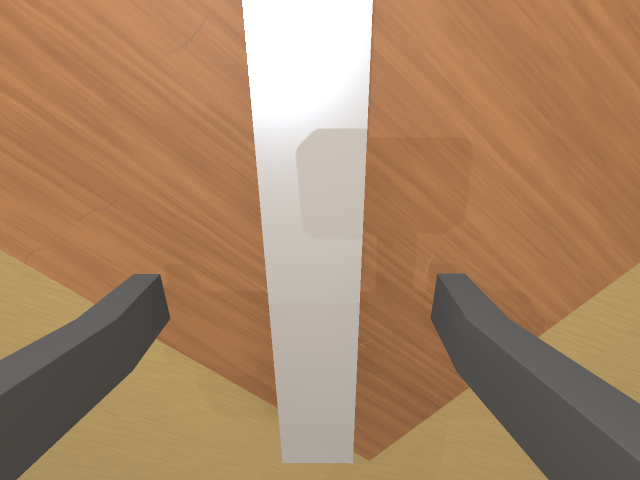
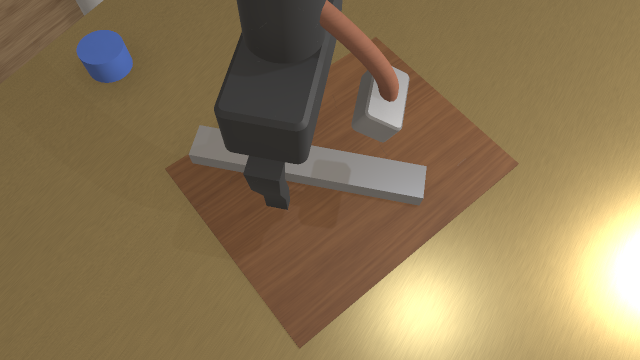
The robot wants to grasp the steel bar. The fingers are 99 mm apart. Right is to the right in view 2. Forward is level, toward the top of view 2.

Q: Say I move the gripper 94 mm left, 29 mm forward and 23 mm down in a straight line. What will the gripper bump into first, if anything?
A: The table
